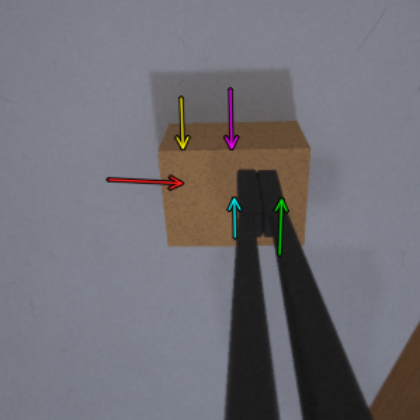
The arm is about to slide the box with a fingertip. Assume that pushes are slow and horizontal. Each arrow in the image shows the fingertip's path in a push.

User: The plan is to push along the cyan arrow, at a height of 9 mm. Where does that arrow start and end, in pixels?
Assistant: From (235, 237) to (234, 198)

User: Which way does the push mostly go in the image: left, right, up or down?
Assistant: up

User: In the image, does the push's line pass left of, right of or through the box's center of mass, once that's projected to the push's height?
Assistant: Through it

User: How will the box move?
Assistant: It slides along with almost no turn.
